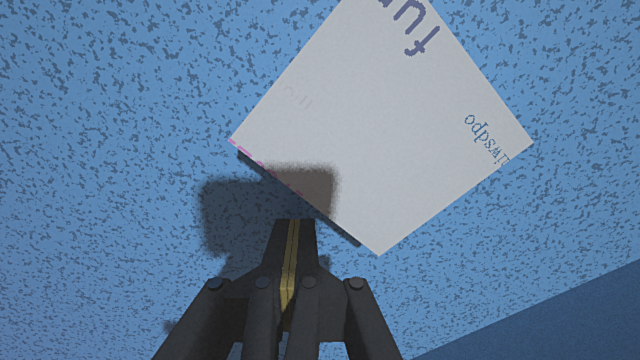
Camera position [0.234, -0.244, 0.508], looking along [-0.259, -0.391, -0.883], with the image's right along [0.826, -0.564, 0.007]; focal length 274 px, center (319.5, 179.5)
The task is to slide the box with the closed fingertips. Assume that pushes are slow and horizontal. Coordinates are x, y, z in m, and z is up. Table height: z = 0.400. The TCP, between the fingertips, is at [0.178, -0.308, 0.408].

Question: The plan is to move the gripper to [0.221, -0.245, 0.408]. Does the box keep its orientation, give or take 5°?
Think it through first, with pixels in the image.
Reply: The push goes from [296, 238] to [286, 60].
In the image, it goes mostly up.
The center of mass is at [375, 130].
The push's line passes left of the center of mass.
Pushing up, left of the center of mass, turns it clockwise.
Answer: No

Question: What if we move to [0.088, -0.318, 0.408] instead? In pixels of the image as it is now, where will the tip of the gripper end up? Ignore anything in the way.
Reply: [179, 321]
